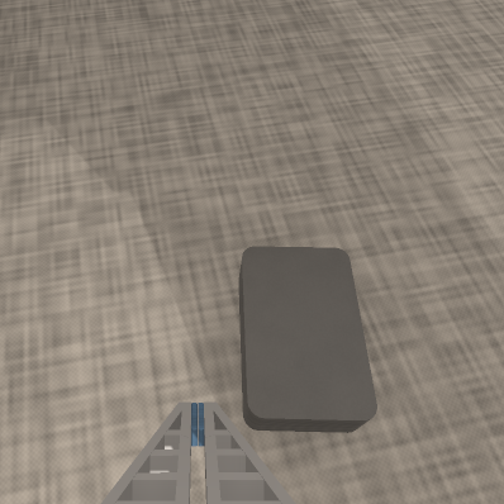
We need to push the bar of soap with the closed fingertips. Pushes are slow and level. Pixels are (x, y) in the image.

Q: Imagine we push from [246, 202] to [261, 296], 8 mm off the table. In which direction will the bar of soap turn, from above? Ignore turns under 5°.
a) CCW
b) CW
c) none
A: a
